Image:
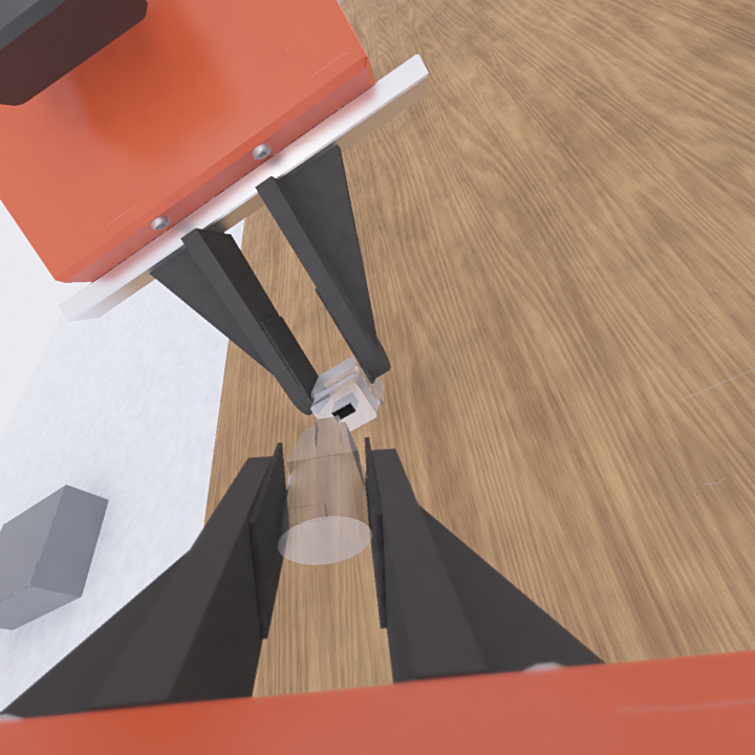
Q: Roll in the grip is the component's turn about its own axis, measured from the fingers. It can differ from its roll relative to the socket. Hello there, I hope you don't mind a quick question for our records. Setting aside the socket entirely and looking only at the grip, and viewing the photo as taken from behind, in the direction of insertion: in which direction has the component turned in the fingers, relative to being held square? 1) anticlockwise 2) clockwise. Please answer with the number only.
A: 1
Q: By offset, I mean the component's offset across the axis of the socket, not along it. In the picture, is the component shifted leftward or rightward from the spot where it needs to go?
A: It's shifted leftward.
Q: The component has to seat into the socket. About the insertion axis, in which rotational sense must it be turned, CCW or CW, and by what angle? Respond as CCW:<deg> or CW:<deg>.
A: CCW:23
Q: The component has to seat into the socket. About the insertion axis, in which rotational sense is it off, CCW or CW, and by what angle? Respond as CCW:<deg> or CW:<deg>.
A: CW:23
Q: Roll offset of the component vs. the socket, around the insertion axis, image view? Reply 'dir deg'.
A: cw 23
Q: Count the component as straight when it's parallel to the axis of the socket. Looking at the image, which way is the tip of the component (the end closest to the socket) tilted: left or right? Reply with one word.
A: left
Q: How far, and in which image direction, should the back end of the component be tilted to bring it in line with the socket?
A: 7° to the left
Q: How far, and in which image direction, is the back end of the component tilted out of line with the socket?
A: 7° to the right
